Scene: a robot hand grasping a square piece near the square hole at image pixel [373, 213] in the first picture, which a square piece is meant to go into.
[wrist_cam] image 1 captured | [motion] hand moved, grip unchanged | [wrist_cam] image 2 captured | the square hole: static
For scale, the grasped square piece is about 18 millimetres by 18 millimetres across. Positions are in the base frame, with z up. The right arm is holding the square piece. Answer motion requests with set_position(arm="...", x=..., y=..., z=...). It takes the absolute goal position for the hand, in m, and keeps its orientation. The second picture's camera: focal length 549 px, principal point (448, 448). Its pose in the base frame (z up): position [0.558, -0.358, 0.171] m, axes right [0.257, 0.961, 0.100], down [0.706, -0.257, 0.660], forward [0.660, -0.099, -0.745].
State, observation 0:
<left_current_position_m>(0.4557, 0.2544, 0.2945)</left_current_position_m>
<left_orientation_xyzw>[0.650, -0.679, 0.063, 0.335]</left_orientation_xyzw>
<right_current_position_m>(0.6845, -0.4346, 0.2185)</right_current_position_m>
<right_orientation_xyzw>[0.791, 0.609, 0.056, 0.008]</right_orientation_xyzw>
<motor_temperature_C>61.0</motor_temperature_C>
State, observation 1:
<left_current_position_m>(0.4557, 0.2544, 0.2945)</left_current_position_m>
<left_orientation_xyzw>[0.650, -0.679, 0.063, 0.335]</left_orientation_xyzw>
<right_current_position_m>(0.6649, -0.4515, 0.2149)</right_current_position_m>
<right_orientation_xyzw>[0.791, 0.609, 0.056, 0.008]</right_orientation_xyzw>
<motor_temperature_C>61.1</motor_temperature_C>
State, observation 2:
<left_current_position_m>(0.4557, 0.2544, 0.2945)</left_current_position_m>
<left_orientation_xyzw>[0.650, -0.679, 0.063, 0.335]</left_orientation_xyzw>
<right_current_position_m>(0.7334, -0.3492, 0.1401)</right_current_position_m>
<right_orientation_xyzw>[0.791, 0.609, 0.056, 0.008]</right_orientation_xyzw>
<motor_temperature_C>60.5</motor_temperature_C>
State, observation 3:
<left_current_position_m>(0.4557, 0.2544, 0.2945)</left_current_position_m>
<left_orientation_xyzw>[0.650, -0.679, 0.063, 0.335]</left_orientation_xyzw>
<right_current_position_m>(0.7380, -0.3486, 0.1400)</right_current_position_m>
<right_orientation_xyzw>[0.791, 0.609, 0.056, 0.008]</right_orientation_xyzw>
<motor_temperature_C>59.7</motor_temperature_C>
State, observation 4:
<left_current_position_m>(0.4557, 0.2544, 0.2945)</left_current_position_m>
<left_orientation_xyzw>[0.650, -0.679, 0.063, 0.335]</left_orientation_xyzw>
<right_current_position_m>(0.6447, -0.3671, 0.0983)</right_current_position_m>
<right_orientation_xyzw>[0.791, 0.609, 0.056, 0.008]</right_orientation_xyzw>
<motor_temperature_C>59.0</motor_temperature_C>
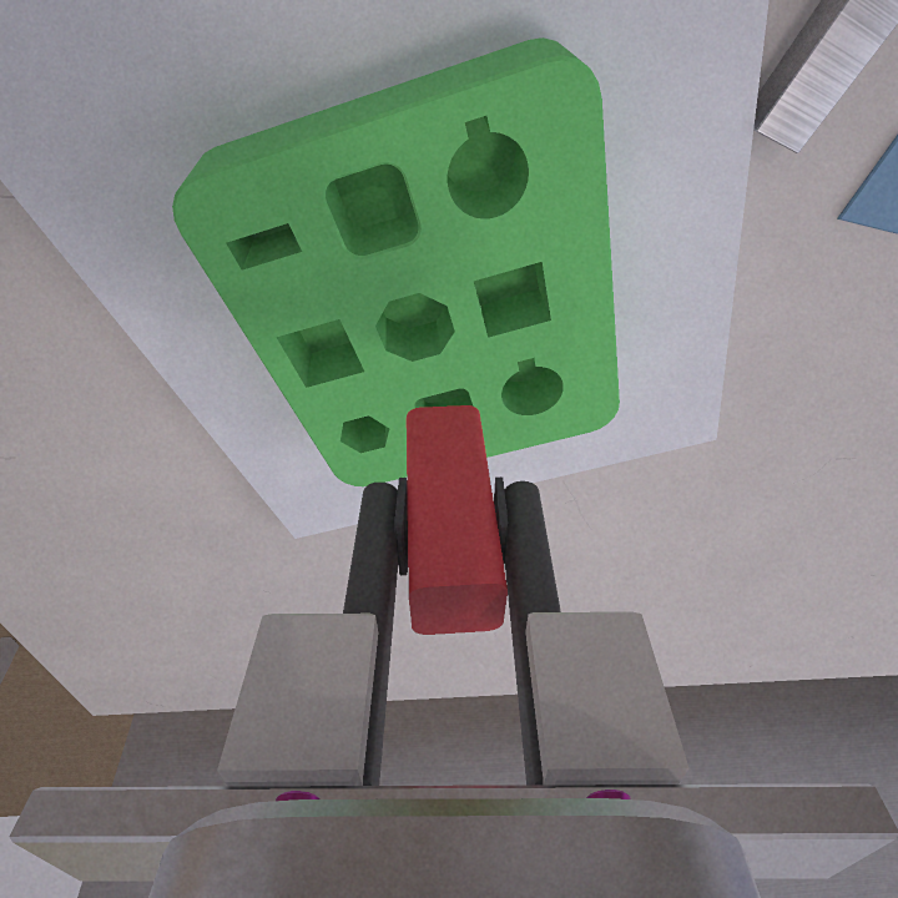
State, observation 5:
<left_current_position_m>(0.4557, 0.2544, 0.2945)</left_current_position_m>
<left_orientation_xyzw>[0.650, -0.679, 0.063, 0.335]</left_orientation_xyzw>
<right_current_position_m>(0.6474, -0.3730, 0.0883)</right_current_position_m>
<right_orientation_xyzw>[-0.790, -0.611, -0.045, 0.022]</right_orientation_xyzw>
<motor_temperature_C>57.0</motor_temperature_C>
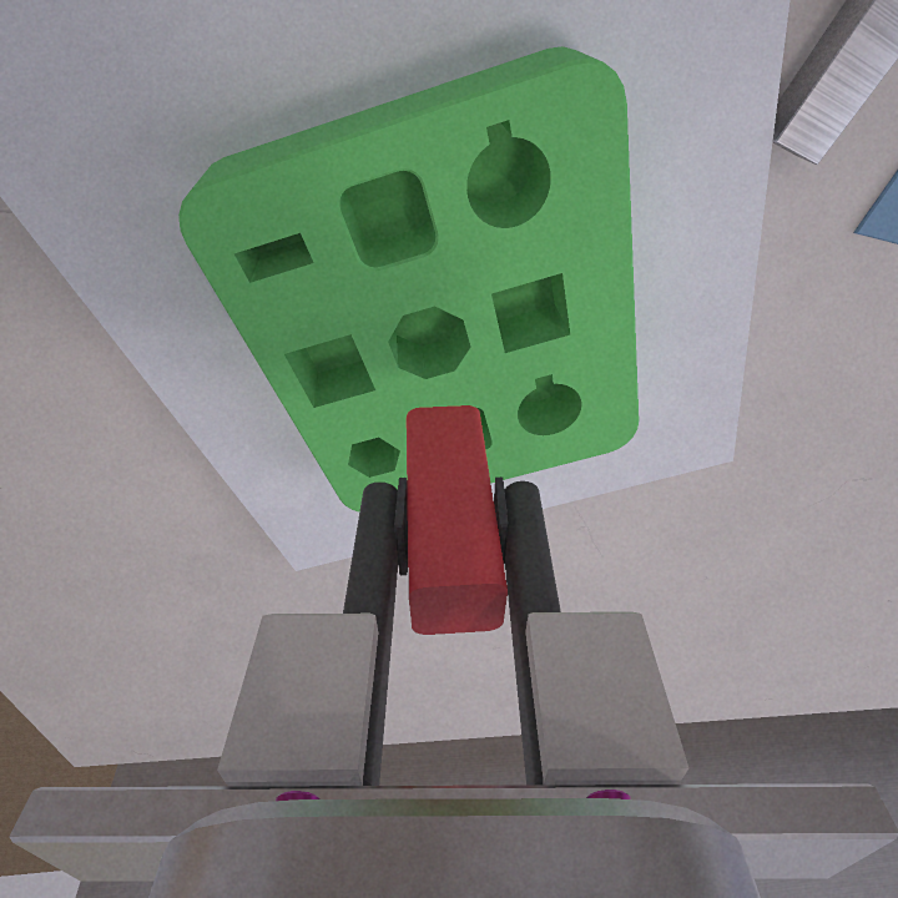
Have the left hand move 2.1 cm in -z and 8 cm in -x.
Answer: set_position(arm="left", x=0.3757, y=0.2544, z=0.2735)
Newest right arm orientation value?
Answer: [-0.790, -0.611, -0.045, 0.022]
